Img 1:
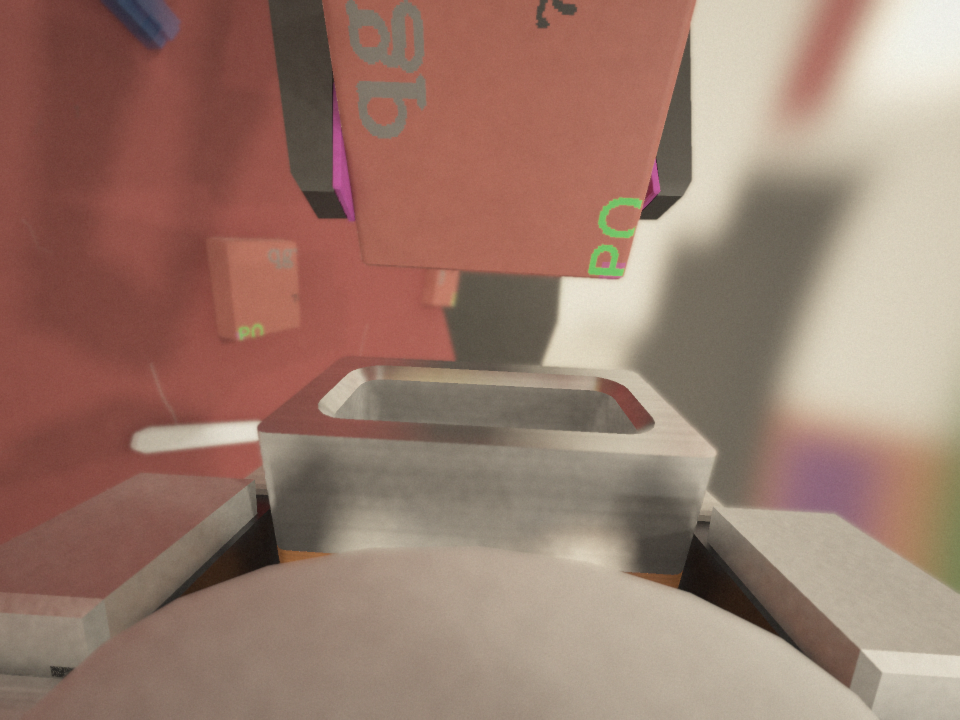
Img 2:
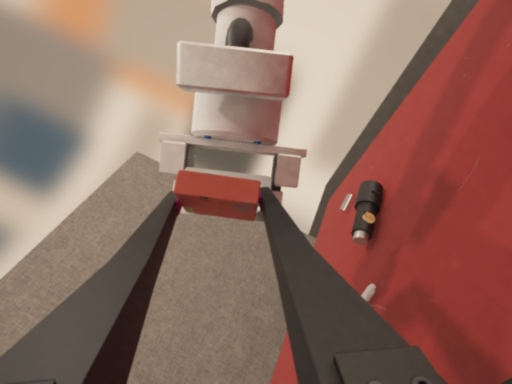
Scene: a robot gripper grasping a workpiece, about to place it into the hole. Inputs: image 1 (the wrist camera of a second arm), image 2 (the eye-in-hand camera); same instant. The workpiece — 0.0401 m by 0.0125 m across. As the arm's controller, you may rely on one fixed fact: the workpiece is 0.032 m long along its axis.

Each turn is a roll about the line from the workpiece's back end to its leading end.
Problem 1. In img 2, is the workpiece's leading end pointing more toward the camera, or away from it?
Away
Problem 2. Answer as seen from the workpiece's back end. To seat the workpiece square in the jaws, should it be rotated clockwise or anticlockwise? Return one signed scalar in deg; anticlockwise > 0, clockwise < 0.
+11
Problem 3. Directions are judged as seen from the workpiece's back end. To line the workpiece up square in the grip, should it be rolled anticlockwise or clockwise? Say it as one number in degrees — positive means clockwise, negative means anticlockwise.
-11
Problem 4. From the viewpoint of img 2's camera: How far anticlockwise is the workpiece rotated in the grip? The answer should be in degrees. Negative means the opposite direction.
-11
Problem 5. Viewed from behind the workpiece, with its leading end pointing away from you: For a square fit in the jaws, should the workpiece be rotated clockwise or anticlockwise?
Anticlockwise
